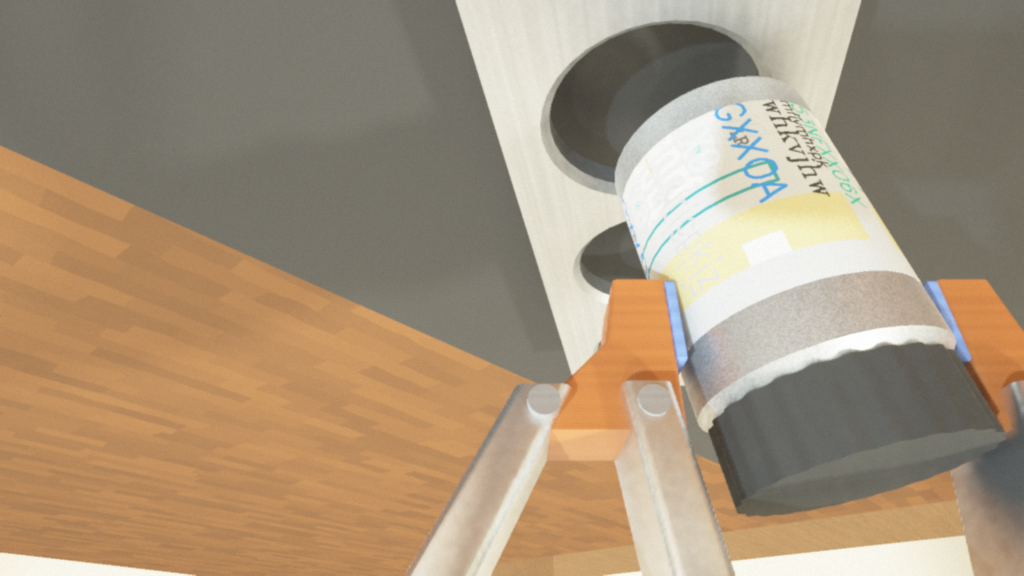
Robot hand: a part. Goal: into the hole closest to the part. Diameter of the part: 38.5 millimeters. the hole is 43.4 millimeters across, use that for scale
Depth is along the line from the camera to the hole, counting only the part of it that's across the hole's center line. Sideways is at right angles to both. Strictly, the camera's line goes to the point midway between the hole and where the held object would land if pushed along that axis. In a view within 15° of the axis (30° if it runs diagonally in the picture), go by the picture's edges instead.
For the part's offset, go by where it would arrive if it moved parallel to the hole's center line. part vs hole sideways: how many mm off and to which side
8.9 mm, right

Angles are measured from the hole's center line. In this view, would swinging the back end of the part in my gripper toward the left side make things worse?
No

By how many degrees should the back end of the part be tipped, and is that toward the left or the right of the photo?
9°, toward the left.

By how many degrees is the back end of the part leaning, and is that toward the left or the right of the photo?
9°, toward the right.
